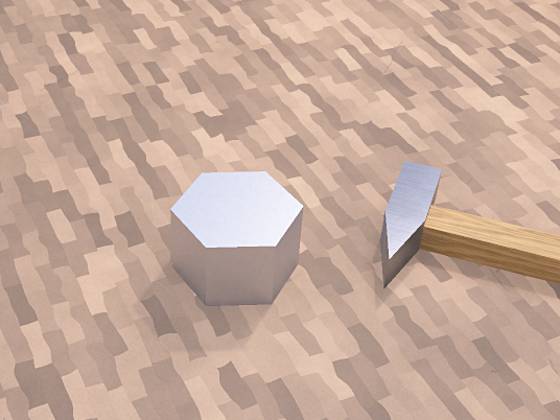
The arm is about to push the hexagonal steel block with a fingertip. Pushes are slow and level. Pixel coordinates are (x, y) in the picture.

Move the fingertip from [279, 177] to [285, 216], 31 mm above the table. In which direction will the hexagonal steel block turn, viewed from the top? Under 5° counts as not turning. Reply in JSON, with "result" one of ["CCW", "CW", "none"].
{"result": "CW"}

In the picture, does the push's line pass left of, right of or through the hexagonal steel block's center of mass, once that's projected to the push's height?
Right of it

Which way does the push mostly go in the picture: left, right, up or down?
down
